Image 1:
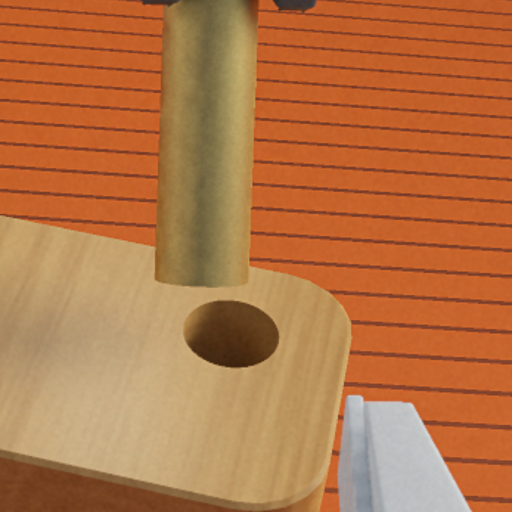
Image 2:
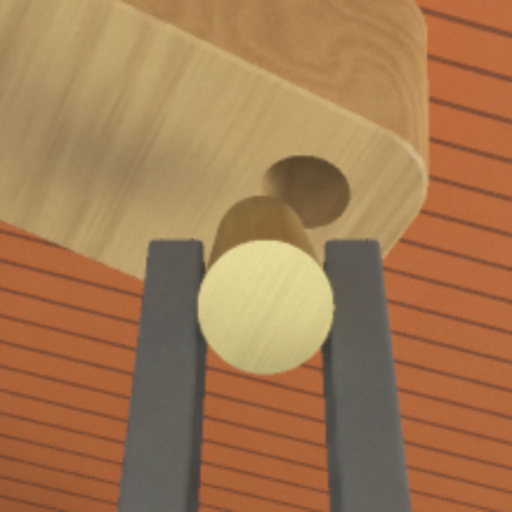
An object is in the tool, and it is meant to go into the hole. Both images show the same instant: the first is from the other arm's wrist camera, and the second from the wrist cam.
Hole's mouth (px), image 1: (231, 333)
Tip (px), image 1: (201, 280)
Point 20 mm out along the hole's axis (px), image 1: (246, 224)
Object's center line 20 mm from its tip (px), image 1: (206, 132)
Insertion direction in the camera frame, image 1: [-0.10, 0.80, 0.59]
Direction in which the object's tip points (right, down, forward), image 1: [-0.04, 1.00, 0.05]
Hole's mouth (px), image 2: (304, 192)
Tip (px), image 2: (260, 239)
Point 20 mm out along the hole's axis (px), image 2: (293, 279)
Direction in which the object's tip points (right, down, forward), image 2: [-0.01, -0.14, 0.99]
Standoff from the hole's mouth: 11.2 mm
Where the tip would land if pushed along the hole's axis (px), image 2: (268, 193)
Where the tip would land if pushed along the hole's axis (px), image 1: (194, 339)
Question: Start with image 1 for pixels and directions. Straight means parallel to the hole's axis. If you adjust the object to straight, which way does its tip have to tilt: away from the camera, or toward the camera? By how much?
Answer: Away from the camera, 33 degrees
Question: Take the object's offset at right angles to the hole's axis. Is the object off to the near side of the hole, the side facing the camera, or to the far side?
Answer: near
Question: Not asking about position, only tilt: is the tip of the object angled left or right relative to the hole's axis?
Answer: Right
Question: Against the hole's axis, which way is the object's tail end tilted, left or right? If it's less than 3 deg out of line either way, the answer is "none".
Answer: Left
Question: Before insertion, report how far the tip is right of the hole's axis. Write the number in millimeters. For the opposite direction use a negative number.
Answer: -5.0
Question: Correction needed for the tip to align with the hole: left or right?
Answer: Right
